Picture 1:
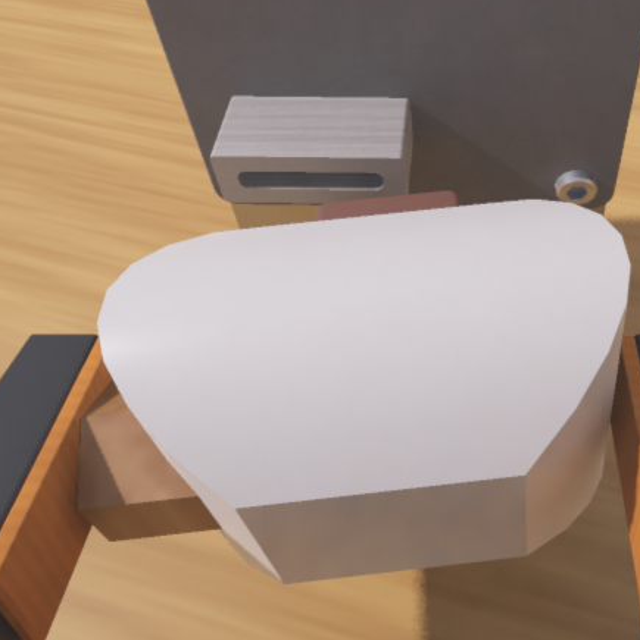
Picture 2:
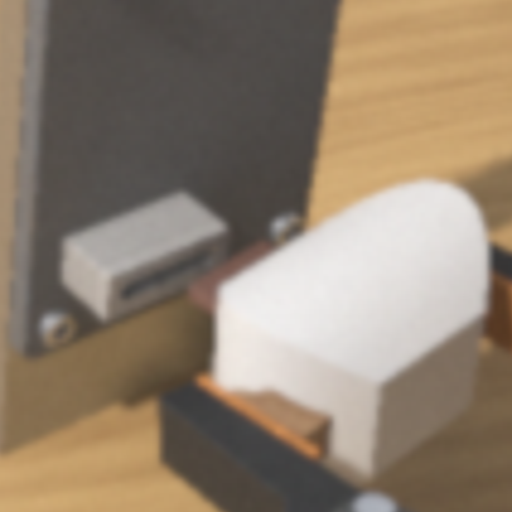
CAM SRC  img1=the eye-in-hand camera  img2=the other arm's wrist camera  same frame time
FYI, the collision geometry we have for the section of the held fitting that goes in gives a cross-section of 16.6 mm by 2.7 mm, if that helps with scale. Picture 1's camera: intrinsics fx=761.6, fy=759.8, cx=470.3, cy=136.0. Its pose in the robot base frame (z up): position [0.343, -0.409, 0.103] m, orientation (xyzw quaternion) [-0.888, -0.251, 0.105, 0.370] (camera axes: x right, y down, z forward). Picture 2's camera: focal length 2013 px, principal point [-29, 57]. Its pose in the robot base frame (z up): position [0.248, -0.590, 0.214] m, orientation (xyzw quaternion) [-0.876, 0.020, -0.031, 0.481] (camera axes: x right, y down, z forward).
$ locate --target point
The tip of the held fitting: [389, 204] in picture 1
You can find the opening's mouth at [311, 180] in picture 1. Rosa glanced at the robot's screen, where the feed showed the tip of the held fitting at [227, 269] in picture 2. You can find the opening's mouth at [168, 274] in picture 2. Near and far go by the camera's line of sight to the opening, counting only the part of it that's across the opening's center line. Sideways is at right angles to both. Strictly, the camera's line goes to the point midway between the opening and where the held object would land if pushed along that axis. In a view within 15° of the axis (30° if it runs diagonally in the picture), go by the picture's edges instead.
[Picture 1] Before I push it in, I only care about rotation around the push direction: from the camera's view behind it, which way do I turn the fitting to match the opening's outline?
Clockwise
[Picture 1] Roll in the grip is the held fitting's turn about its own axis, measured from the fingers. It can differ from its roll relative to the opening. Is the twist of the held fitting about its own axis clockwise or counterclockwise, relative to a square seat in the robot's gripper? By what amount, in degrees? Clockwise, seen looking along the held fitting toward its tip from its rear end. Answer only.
Counterclockwise, 3°
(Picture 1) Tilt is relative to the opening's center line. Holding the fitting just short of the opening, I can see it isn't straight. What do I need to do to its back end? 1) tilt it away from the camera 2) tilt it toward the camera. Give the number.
1
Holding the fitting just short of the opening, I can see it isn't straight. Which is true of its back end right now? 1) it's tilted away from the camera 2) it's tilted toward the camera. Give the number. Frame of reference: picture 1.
2
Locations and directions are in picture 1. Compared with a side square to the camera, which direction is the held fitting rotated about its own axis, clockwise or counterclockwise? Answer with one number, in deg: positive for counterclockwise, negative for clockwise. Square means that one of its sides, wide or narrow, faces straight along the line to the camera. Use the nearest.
7
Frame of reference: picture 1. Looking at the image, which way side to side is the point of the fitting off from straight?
Left
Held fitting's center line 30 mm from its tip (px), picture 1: [393, 460]
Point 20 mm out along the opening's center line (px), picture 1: [276, 334]
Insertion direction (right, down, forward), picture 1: [0.02, -0.70, 0.71]
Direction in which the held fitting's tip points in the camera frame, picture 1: [-0.09, -0.67, 0.73]
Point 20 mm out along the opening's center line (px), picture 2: [262, 353]
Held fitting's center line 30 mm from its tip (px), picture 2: [391, 372]
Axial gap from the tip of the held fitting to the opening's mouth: 2.2 mm
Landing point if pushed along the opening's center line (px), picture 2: [217, 261]
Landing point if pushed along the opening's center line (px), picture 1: [391, 190]
